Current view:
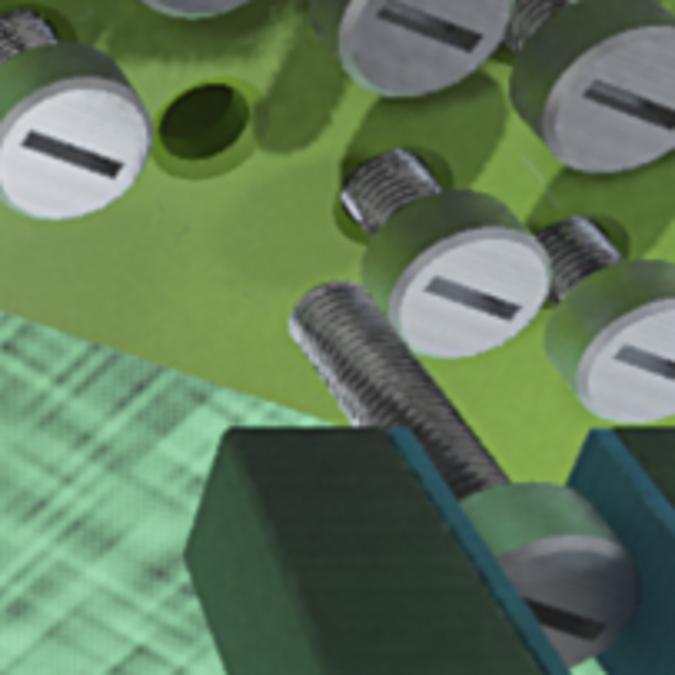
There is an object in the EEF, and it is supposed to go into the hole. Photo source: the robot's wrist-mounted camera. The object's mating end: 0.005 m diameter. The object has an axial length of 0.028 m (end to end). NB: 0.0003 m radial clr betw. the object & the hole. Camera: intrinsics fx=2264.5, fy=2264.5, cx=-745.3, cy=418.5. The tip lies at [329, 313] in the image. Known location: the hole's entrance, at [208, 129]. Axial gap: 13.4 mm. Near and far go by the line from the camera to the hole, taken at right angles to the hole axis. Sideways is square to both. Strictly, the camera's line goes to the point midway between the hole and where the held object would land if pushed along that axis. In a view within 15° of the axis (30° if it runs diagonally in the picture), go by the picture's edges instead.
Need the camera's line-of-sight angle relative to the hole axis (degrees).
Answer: 36

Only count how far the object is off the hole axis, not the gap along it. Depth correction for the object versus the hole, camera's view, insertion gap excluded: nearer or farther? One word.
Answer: nearer

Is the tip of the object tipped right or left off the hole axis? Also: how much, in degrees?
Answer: 1 degree left

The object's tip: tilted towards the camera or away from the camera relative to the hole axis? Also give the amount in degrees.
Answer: 1 degree away

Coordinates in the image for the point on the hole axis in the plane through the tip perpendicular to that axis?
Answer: [285, 240]

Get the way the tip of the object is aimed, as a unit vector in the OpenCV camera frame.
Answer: [0.00, -0.58, 0.82]

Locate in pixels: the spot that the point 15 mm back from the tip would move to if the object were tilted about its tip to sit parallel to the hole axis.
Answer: [433, 464]

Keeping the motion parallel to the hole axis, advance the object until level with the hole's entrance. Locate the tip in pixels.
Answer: [251, 199]

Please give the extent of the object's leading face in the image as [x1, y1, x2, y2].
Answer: [288, 278, 370, 346]
